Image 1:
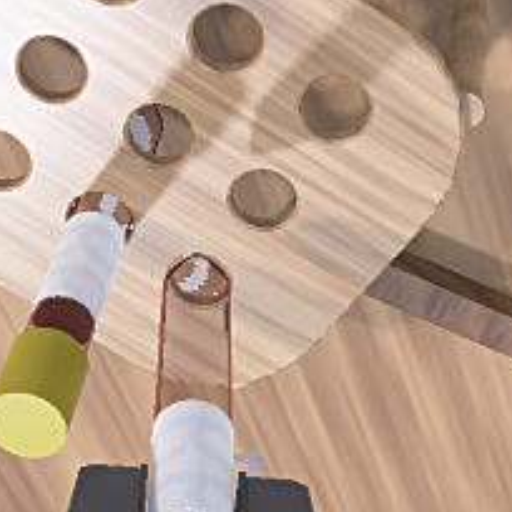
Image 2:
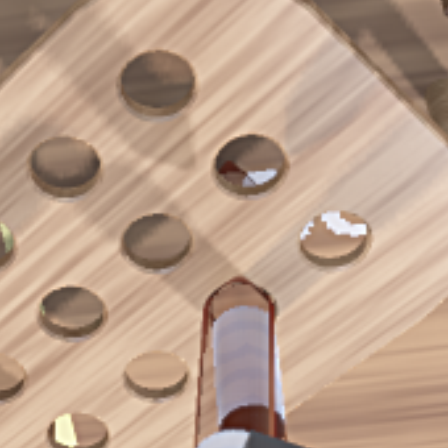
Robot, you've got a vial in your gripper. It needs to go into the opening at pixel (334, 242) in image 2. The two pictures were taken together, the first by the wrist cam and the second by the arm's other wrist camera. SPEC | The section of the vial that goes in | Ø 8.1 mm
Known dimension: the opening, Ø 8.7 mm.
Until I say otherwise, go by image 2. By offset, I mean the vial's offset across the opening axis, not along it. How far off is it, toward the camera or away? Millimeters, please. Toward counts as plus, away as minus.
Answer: +7.3 mm
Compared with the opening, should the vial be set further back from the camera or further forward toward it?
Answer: Further back
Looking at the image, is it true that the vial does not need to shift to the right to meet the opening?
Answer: No
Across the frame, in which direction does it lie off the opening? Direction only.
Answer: left
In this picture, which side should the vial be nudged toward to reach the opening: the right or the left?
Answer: It should be nudged toward the right.
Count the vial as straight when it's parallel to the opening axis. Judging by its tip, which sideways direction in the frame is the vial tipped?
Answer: Right
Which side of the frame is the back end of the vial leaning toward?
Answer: Left
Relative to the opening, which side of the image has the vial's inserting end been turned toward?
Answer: Right
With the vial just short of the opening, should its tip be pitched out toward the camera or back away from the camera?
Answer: Out toward the camera
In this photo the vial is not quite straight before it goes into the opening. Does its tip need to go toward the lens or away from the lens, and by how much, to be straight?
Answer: Toward the lens, 10°
